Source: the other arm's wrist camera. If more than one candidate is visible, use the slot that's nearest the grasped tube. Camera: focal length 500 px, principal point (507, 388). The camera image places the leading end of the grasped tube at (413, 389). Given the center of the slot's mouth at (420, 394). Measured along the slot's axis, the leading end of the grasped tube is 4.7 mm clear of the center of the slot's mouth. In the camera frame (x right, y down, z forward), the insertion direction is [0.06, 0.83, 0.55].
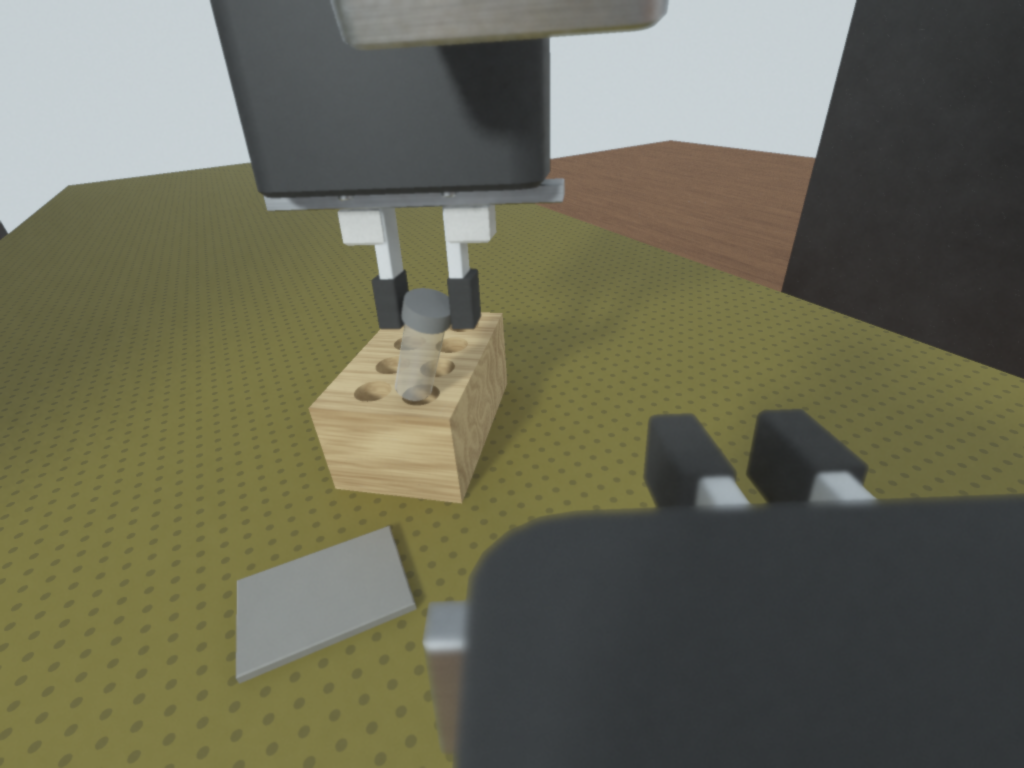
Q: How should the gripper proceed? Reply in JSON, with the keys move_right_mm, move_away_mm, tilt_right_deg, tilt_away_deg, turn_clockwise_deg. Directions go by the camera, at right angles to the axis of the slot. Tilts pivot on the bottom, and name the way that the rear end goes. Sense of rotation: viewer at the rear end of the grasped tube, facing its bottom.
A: {"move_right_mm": 2.9, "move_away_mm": 1.7, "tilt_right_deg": -15, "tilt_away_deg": 13, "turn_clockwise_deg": 0}

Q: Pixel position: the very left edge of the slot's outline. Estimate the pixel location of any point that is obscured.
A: (401, 398)

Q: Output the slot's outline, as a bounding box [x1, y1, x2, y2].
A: [401, 384, 439, 405]

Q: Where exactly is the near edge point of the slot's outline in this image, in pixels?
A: (422, 404)

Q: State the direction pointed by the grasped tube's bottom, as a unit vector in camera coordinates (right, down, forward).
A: [-0.26, 0.72, 0.65]

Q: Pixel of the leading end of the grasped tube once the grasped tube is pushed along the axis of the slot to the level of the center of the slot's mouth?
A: (414, 397)
